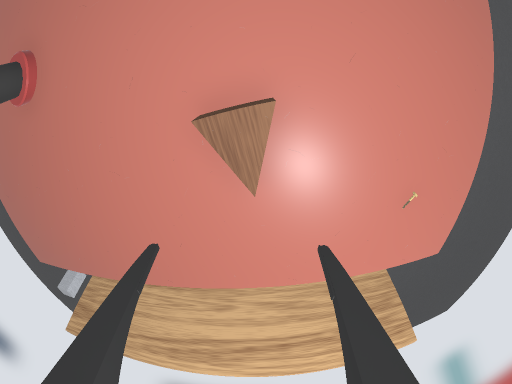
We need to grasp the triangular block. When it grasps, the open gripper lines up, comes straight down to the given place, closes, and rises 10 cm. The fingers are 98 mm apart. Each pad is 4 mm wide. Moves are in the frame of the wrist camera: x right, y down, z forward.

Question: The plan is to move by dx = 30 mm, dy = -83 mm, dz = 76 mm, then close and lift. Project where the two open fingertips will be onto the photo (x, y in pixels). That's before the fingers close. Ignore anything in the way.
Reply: [224, 141] and [323, 141]

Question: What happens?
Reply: A finger hits the triangular block on the way in.
